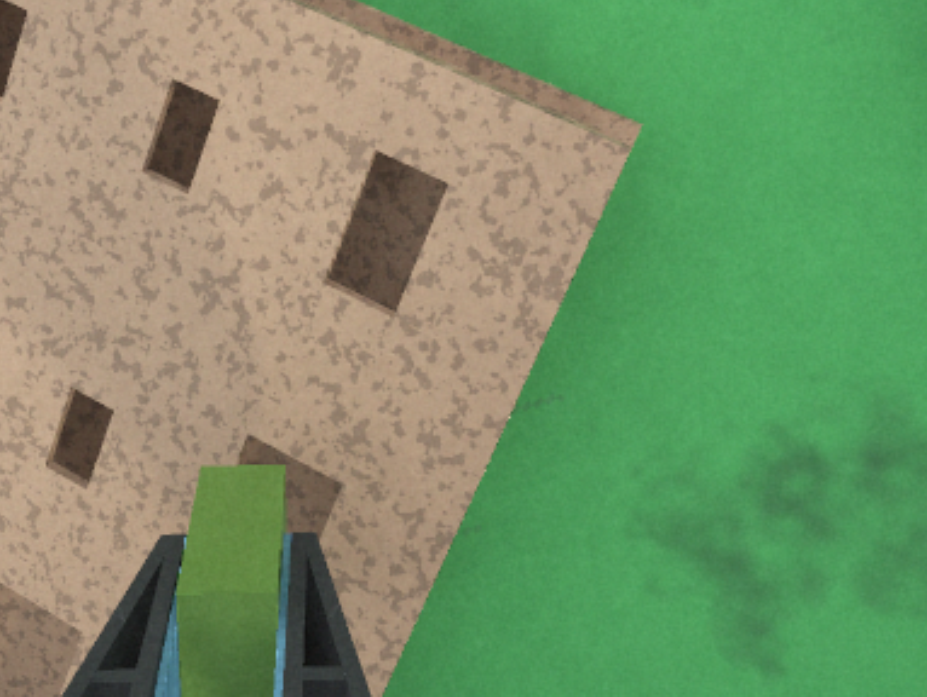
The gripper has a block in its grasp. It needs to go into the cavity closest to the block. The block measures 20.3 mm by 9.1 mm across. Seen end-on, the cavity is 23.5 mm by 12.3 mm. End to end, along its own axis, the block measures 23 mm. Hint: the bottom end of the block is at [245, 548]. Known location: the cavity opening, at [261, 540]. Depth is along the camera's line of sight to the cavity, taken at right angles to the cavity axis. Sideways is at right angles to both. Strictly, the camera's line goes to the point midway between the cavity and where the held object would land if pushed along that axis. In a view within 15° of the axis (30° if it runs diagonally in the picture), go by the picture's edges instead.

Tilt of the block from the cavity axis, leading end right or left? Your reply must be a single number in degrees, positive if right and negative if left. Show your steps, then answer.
Leading end at [245, 548]
20 mm back along its center line: [231, 671]
If it were straight, that would be at [162, 657]
The difference has a component of 64.1 px right
At about 10.82 px/mm, that's 64.1 / 10.82 = 5.9 mm
Its back end leans asin(5.9 / 20) = 17° that way, so its leading end points left
Final answer: -17
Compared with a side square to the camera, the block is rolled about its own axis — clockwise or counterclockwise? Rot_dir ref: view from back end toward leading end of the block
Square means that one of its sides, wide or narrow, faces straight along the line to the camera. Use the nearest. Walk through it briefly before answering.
Across its leading end, its midline runs from [204, 549] to [287, 548]
Square to the camera, that would run from [204, 544] to [287, 553]
So it's rolled about 7° counterclockwise
Final answer: counterclockwise
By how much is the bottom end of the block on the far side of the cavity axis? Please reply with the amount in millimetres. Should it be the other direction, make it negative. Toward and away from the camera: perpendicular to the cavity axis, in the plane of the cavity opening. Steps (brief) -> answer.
Leading end at [245, 548], cavity at [261, 540]
Gap along the axis ≈ 7.6 mm
Pushed straight in, it lands at [271, 515]
Its miss has a component of 25.8 px to the near side
Scale that way ≈ 7.24 px/mm
Offset = 25.8 / 7.24 = 3.6 mm
Final answer: -3.6
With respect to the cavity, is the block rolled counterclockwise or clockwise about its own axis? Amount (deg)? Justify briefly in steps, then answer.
Across its leading end, its midline runs from [204, 549] to [287, 548]
Matched to the cavity, that would run from [206, 536] to [284, 561]
So it's rolled about 21° counterclockwise
Final answer: counterclockwise, 21°
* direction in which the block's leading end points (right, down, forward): [-0.01, -0.23, 0.97]
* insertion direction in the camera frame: [0.32, -0.18, 0.93]
